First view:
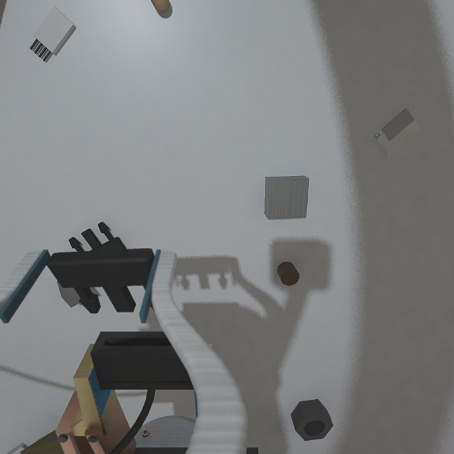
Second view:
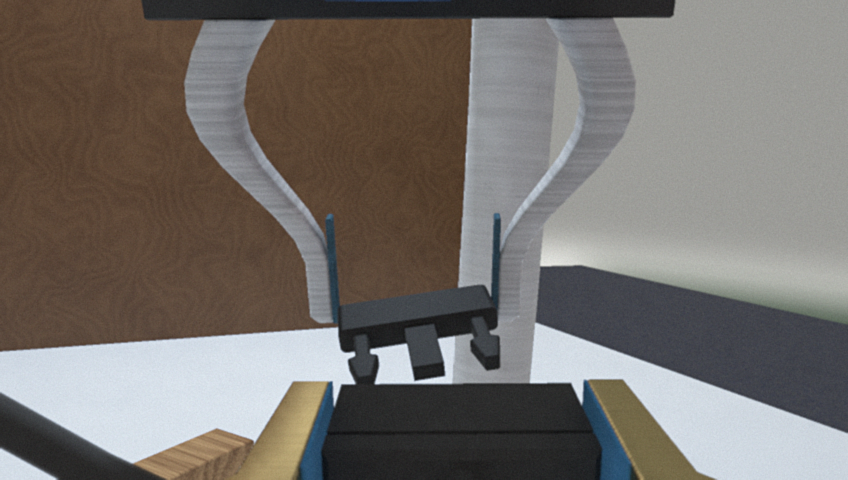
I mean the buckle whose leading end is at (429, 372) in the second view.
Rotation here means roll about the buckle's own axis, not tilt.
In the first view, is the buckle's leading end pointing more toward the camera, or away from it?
away
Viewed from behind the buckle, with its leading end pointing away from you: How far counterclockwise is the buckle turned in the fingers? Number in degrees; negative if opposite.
-5
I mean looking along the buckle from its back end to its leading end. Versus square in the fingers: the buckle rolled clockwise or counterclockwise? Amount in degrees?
clockwise, 5°
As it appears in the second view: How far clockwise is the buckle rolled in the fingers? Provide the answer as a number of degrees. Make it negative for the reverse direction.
-5
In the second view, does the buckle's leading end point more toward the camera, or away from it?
toward
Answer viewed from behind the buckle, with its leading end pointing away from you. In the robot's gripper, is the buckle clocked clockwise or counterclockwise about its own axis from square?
clockwise
